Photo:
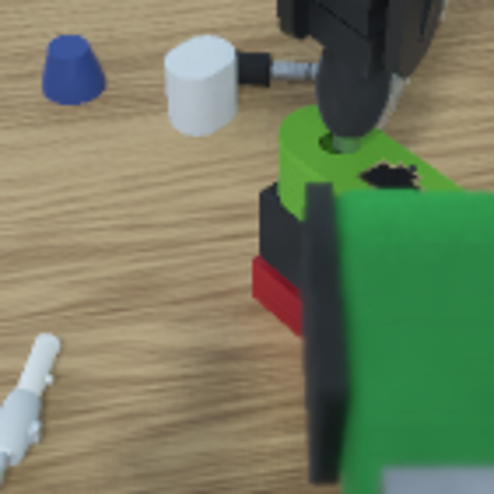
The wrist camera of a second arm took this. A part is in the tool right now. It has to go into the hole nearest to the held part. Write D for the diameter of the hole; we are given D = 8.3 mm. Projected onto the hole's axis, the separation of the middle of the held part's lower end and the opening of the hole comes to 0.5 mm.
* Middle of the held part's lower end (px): (347,144)
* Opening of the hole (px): (336,142)
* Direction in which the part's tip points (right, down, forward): [0.01, 0.60, 0.80]
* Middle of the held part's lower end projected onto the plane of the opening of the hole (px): (347,146)
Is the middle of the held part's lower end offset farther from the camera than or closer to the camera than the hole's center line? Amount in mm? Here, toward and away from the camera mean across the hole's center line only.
1.1 mm closer
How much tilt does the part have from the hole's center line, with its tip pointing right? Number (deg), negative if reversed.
-2
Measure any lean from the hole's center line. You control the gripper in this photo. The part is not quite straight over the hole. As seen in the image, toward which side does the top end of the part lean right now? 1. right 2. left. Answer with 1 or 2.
1
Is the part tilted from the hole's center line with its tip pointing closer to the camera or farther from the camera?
Farther
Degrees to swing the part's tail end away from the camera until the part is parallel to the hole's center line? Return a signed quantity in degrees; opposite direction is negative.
6
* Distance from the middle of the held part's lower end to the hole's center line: 2.8 mm
